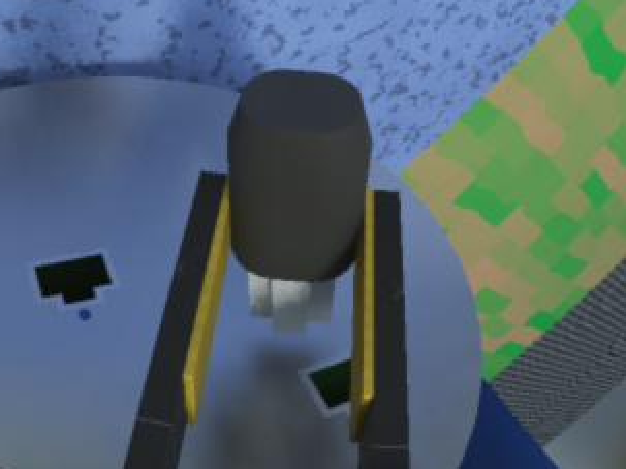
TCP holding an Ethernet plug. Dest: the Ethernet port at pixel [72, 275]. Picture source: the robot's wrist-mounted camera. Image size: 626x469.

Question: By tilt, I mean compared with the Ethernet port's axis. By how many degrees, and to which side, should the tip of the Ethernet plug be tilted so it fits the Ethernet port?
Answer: 2.3° to the left
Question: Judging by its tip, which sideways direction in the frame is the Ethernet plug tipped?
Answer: Right
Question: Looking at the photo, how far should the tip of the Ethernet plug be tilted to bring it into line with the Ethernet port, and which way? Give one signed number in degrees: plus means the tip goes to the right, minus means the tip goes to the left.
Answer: -2.3°
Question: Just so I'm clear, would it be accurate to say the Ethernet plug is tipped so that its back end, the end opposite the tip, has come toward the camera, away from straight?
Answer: Yes
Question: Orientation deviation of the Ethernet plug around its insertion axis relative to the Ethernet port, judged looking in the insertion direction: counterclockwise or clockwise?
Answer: clockwise
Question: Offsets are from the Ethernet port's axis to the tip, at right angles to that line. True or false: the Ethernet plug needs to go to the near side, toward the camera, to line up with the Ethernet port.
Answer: False
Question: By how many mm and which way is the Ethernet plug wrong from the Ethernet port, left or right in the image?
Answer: 34 mm right
